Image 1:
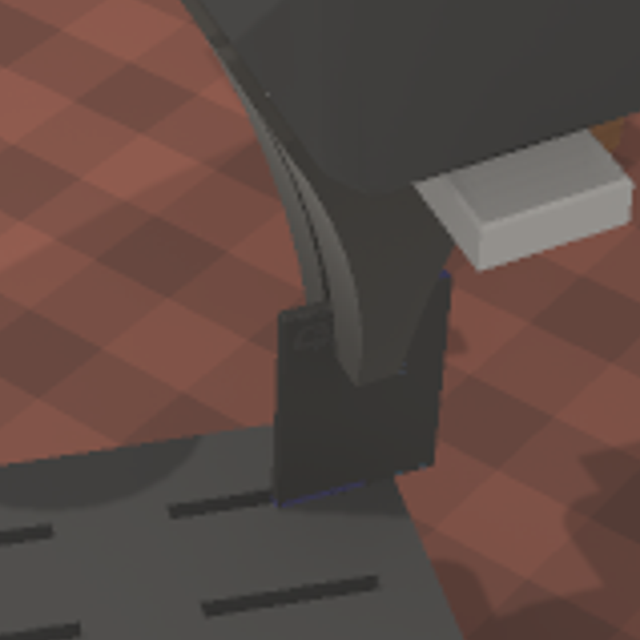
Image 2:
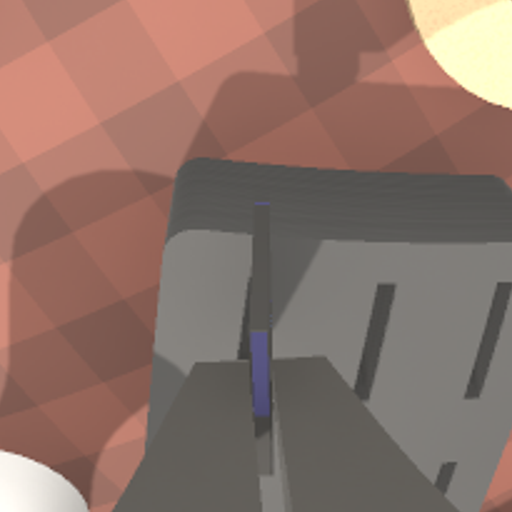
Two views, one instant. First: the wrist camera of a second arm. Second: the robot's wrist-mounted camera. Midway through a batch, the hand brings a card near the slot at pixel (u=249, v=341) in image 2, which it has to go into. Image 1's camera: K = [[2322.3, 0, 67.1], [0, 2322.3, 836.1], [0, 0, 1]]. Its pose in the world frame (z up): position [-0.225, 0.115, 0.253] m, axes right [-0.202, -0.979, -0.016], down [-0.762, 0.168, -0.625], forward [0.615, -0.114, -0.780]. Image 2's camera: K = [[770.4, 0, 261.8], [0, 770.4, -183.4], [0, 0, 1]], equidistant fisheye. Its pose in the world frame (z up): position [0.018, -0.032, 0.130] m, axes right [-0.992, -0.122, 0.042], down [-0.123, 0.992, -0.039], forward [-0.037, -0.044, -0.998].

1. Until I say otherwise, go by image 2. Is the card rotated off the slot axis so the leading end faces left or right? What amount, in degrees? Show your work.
Leading end at [263, 270]
30 mm back along its center line: [261, 399]
If it were straight, that would be at [275, 397]
The difference has a component of 13.4 px left
At about 8.89 px/mm, that's 13.4 / 8.89 = 1.5 mm
Its tail end leans asin(1.5 / 30) = 3° that way, so its leading end points right
Answer: right, 3°
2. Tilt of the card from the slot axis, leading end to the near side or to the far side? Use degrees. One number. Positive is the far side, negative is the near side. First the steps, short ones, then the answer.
If it were straight, the card would be seen about 32° from end-on
It's seen about 32° from end-on
Its tail end leans 32 - 32 = 0°
Answer: 0
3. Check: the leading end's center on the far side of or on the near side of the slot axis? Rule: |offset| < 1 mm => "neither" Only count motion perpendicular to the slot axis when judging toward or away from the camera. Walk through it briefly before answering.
Image 2: leading end at [263, 270], slot at [249, 341]
Image 1: leading end at [353, 483], slot at [255, 497]
Let g be the gap along the axis, d the offset away from image 2's camera, and s the offset to the right in image 2
s ≈ 2.8 mm
In image 2 it looks -10.9 mm out along the axis: 0.6 g + 0.8 d - 0.01 s = -10.9
In image 1 it looks 2.7 mm out along the axis: 0.73 g - 0.31 d - 0.61 s = 2.7
Solving: g = 0.2 mm, d = -13.7 mm
Answer: near side
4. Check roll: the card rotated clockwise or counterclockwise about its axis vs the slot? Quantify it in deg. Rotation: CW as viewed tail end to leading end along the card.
counterclockwise, 8°
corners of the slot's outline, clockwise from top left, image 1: [167, 504], [338, 478], [343, 491], [172, 518]
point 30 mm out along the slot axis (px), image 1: [266, 327]
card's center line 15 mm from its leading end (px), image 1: [359, 398]
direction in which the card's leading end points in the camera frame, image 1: [0.04, 0.66, 0.75]
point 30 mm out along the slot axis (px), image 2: [256, 473]
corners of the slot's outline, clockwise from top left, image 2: [250, 277], [268, 279], [249, 398], [232, 397]
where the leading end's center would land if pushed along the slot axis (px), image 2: [263, 269]
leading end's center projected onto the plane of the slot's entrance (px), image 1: [352, 484]
